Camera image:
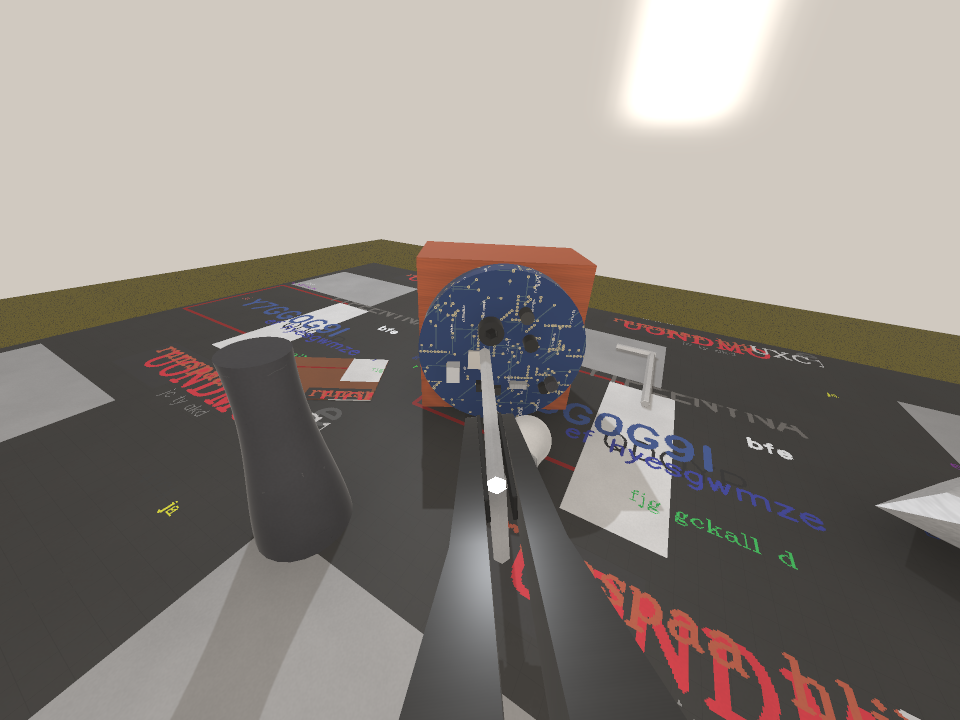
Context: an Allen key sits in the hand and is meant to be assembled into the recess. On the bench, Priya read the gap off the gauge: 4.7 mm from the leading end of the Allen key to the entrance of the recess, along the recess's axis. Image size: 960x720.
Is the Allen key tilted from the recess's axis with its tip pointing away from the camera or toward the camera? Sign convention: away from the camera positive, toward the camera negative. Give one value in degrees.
0
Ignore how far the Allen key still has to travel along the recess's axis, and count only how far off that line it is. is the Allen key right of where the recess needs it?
no
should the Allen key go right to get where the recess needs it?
yes
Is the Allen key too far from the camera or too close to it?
Too far from the camera, by 7.3 mm.
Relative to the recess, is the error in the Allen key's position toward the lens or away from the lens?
Away from the lens
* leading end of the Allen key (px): (484, 352)
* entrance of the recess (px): (491, 334)
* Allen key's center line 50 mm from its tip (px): (490, 415)
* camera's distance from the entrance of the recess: 16.7 cm
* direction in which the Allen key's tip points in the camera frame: [-0.03, -0.48, 0.88]
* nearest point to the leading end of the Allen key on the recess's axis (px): (491, 338)
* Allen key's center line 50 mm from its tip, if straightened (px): (490, 415)
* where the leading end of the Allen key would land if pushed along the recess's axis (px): (484, 348)
